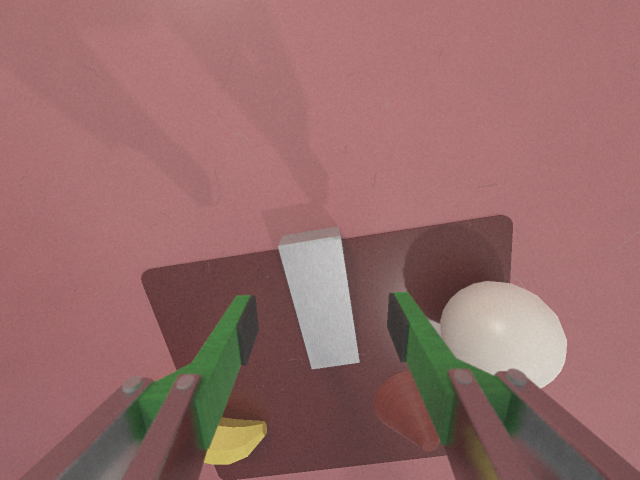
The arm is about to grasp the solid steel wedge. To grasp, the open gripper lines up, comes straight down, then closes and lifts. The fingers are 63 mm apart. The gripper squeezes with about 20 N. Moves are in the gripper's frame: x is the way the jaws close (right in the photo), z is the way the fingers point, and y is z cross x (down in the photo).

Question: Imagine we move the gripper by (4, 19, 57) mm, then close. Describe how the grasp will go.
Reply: It's held firmly, and lifts cleanly.

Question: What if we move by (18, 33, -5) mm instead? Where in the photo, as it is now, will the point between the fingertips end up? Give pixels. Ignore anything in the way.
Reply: (360, 372)

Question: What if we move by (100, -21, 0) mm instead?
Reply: (538, 266)

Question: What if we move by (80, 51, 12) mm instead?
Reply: (461, 372)

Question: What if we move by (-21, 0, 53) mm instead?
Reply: (289, 268)
